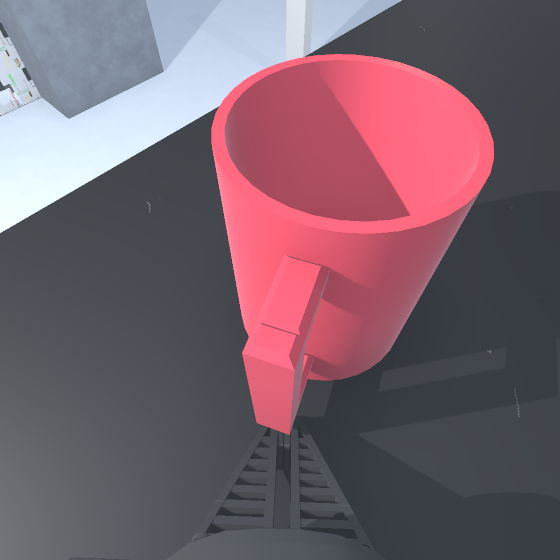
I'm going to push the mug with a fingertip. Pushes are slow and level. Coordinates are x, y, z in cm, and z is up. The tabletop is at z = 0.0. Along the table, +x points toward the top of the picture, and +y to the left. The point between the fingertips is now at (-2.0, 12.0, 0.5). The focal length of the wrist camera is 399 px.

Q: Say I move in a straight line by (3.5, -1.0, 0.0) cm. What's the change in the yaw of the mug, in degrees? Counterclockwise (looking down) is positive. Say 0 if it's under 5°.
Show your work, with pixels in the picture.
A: The push goes from (284, 427) to (306, 343).
In the picture, it goes mostly up.
The center of mass is at (325, 261). Projected to the push's height, it's at (317, 309).
The push's line passes through the center of mass.
Pushing up, through the center of mass, slides it with almost no turn.
Answer: 0

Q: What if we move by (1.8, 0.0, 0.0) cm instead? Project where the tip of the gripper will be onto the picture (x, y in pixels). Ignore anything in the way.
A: (284, 381)

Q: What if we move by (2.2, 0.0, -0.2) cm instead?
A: (283, 372)
